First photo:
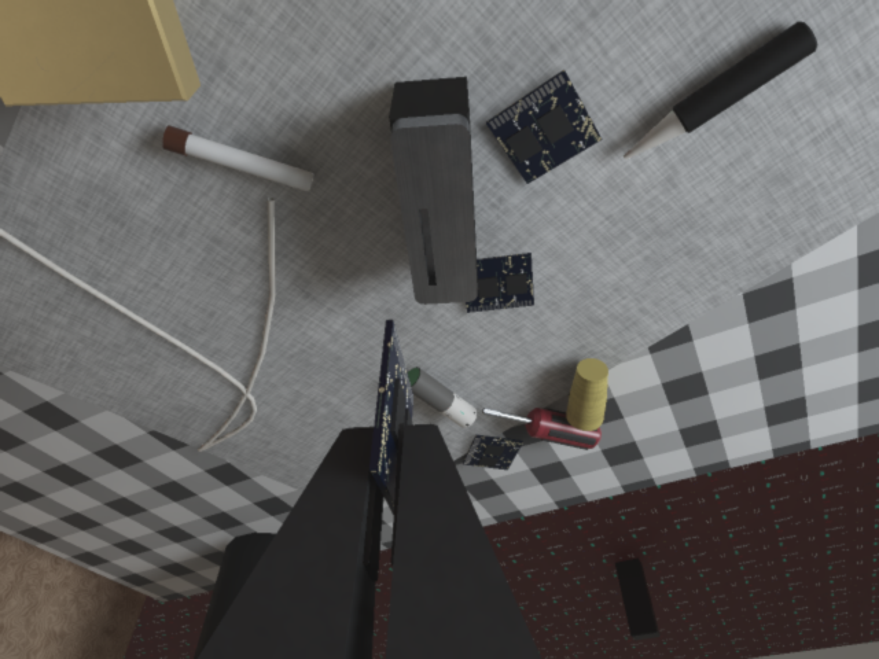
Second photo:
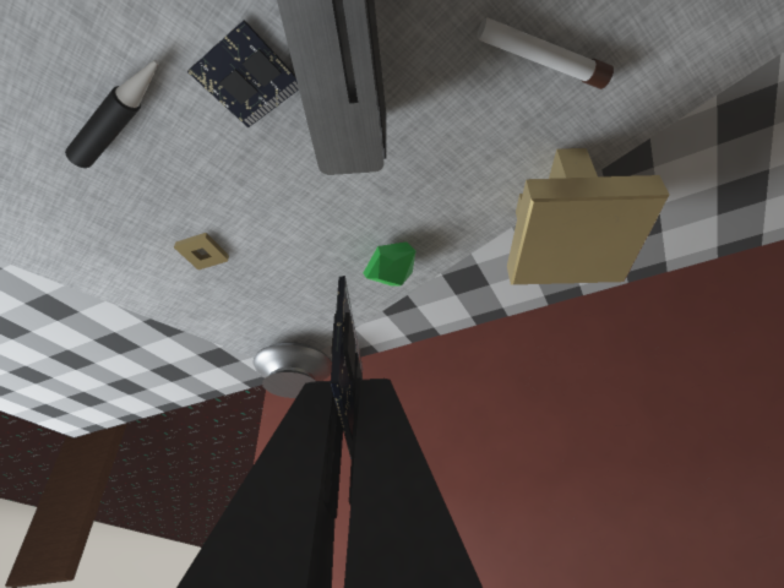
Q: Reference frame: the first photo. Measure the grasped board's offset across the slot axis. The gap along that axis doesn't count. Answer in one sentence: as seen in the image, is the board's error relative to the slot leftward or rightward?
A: Its error is leftward.
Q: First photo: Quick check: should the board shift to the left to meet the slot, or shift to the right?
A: It should shift to the right.
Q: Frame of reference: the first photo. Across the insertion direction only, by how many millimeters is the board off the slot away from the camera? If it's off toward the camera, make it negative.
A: -29.7 mm
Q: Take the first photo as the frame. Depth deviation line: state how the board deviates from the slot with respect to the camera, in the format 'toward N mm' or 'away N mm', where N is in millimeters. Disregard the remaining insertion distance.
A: toward 29.7 mm
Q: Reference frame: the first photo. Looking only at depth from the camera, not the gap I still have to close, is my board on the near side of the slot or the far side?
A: It's on the near side.
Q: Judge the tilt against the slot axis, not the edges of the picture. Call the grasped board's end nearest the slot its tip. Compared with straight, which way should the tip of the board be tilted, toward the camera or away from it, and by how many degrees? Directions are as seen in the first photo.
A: Away from the camera, 11.3°
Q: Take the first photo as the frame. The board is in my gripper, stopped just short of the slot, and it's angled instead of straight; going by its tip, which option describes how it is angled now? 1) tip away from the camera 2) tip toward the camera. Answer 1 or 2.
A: 2
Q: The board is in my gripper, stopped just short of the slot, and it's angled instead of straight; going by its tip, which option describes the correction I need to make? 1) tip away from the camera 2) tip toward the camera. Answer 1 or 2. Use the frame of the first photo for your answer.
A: 1
